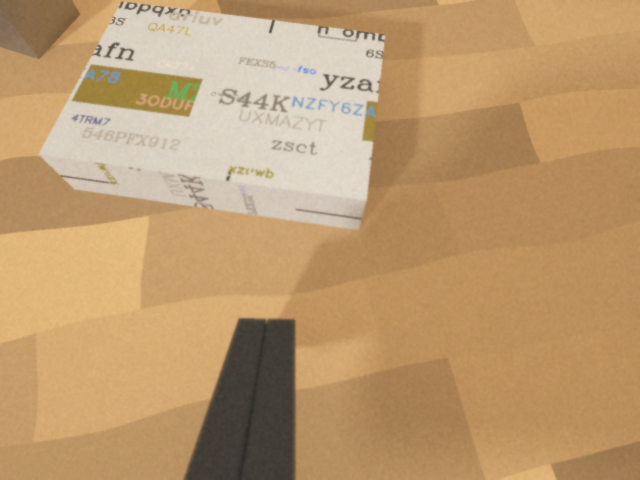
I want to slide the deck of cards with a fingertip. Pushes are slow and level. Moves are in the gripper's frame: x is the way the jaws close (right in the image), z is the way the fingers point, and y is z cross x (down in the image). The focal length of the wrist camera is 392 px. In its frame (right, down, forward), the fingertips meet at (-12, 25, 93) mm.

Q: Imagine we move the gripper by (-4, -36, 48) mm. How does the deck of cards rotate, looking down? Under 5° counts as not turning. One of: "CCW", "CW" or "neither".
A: CCW
